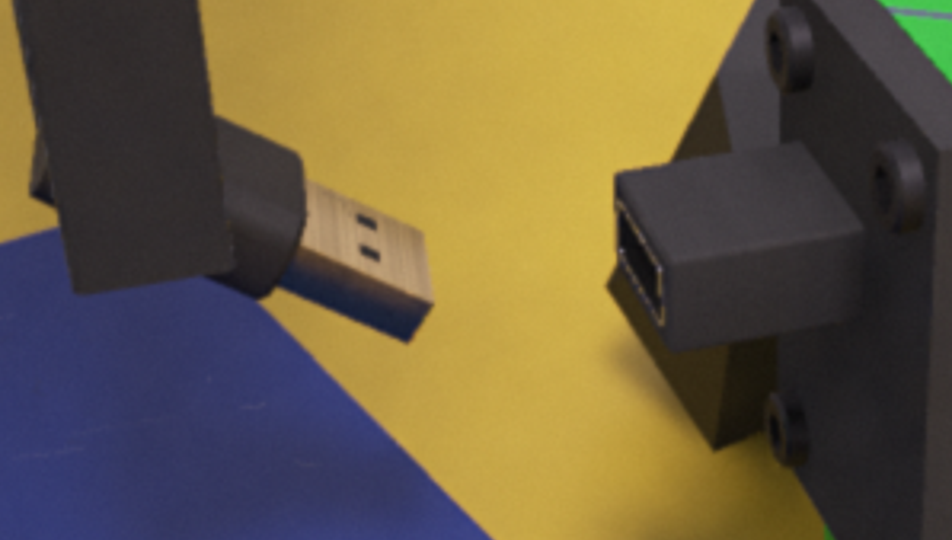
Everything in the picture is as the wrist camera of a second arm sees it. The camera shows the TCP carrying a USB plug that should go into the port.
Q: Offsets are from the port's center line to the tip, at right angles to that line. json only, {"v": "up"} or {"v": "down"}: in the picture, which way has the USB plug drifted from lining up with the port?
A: {"v": "up"}

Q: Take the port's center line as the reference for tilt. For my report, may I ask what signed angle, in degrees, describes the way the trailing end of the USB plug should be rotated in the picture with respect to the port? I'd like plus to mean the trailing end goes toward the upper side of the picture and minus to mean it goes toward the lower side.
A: -32°

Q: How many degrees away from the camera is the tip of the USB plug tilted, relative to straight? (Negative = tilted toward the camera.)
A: 11°

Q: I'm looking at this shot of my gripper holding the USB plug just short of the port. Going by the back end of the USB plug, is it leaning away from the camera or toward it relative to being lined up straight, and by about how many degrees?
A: Toward the camera, 11°

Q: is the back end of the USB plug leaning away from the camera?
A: no
